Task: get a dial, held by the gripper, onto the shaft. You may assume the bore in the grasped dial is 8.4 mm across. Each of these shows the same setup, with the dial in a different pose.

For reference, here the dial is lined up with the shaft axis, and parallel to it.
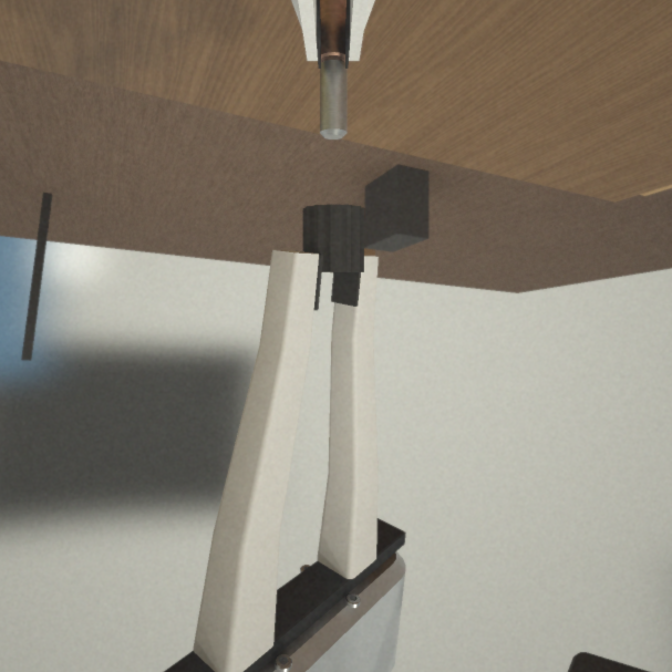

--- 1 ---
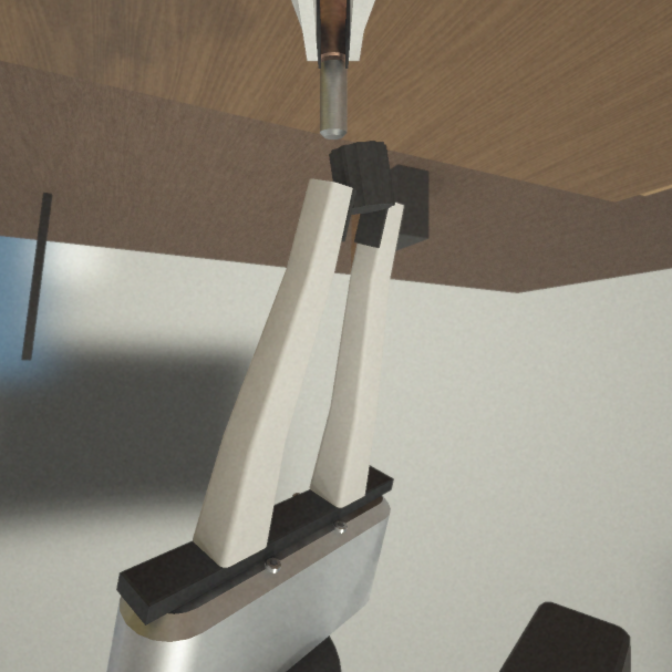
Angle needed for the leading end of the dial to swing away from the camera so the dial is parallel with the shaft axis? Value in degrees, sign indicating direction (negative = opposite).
-1
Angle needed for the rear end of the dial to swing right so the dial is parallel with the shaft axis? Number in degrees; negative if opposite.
-9
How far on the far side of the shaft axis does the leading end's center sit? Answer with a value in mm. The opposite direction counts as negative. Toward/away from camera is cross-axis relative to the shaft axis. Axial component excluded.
9.2
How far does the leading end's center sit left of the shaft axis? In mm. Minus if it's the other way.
-7.3
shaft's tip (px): (333, 137)

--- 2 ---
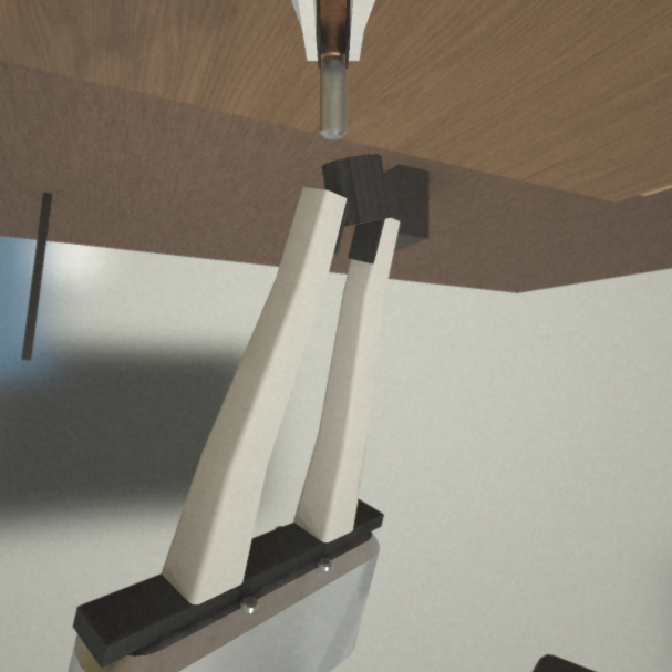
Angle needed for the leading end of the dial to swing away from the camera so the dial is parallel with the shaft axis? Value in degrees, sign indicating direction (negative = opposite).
4
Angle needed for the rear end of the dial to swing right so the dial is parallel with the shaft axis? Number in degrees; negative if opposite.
-10
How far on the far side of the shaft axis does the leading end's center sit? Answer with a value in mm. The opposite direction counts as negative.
3.3
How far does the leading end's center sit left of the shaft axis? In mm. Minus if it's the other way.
-5.3
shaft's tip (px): (333, 137)

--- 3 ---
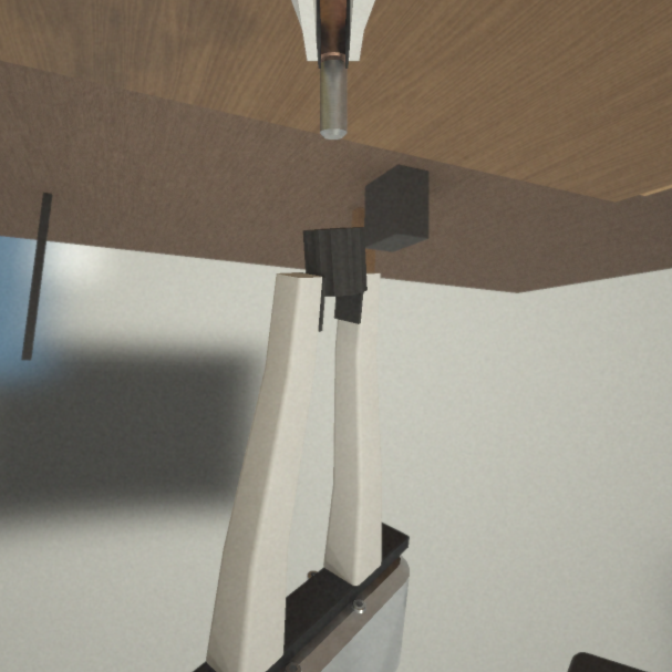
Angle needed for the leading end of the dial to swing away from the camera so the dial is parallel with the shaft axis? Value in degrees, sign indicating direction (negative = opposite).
6
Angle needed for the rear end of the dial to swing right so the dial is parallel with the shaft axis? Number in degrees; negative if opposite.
-3
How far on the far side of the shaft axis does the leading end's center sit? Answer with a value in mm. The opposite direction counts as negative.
0.0
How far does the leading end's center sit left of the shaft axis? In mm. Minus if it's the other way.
0.0
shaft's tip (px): (333, 137)

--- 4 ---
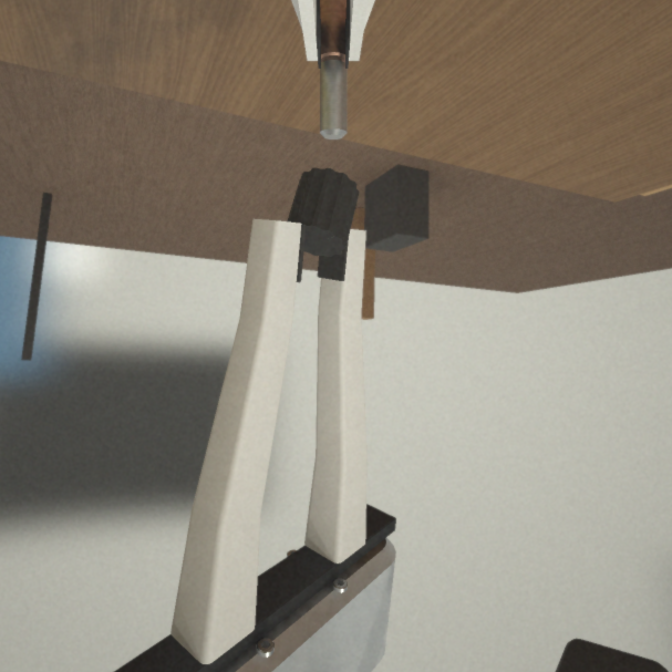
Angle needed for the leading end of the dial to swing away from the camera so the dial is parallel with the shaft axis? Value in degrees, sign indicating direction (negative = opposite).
-24
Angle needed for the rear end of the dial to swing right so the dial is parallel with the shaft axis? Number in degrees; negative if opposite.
13
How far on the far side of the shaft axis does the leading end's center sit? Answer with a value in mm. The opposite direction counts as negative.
1.2
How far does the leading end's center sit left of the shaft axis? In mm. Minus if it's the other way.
1.2
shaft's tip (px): (333, 137)

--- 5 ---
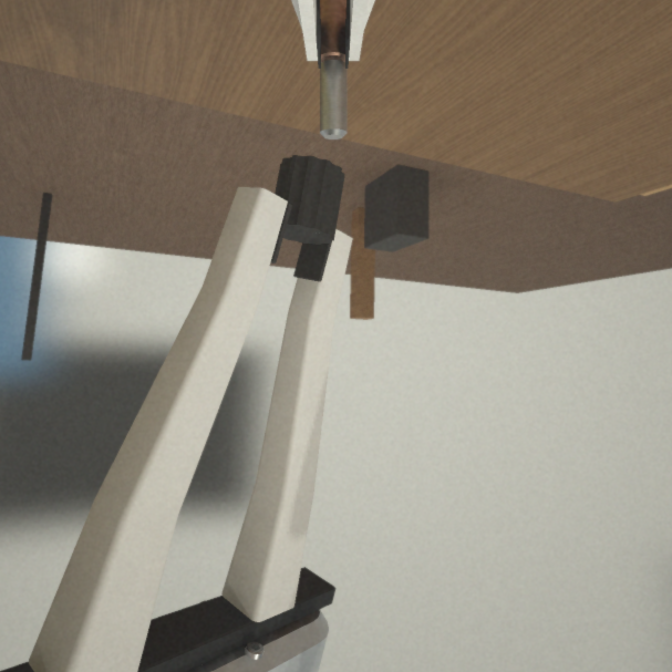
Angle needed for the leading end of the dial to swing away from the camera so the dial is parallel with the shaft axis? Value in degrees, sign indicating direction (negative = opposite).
-11
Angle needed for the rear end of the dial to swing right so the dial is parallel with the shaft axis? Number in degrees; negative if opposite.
10
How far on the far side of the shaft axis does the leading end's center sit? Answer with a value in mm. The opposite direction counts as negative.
-8.5
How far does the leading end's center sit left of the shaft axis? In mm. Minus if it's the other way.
6.0
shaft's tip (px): (333, 137)

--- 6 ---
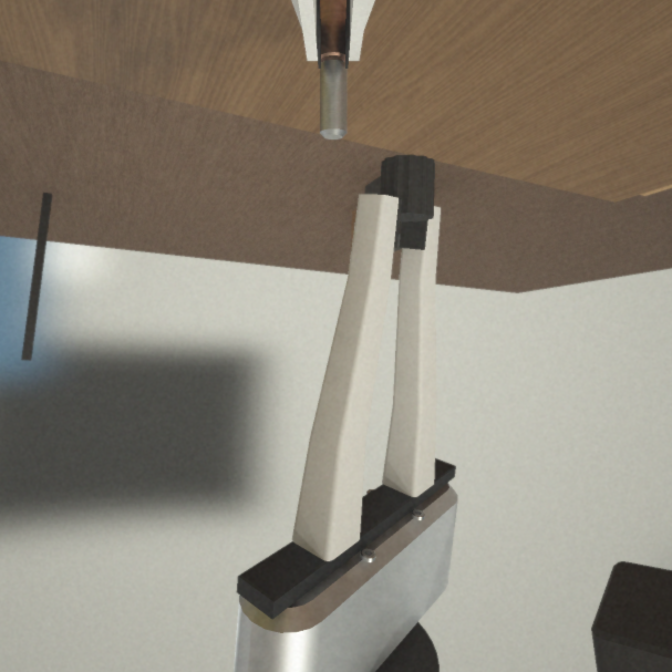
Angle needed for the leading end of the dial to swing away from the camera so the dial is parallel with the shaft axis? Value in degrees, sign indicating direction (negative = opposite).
-4
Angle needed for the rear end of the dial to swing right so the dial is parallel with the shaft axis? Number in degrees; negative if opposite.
2
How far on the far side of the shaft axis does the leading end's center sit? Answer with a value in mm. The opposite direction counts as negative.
24.7
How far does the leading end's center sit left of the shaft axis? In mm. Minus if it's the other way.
-23.7
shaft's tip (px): (333, 137)
